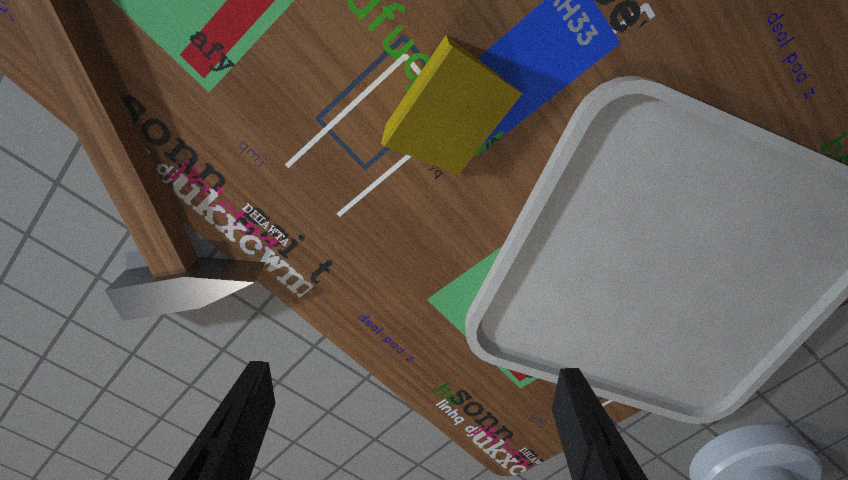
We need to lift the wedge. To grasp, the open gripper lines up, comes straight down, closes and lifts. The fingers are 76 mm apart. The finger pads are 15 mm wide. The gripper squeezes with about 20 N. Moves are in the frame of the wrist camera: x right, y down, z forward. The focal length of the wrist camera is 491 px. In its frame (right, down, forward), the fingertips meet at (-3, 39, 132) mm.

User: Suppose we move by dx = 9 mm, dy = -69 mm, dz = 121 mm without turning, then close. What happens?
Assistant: The fingers miss it, and close on air.

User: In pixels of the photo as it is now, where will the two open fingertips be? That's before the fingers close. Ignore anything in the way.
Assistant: (363, 179) and (510, 183)
